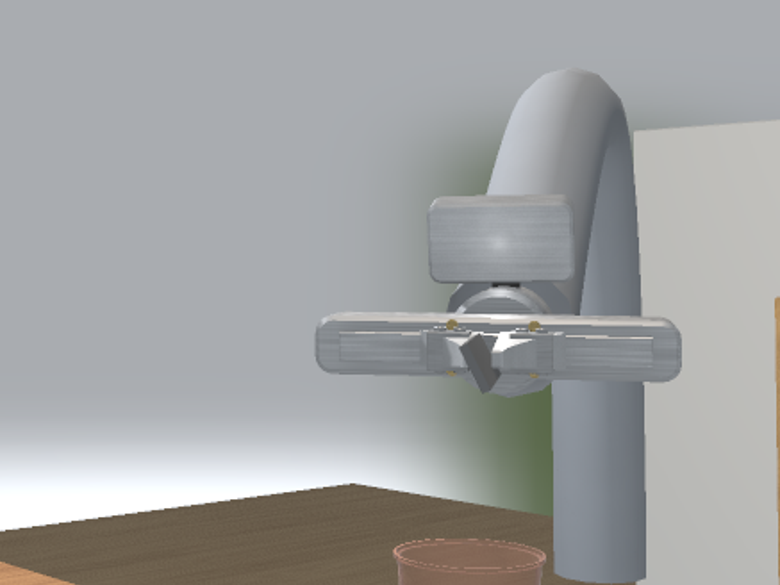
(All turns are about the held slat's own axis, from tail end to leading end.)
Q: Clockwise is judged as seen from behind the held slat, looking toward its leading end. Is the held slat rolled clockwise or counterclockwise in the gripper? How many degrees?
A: Clockwise, 28°

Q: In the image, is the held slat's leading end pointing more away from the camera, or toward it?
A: Toward

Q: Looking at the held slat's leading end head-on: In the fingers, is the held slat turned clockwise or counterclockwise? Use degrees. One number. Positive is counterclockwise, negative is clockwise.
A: 28

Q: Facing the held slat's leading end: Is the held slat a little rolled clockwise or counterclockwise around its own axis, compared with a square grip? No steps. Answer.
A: Counterclockwise
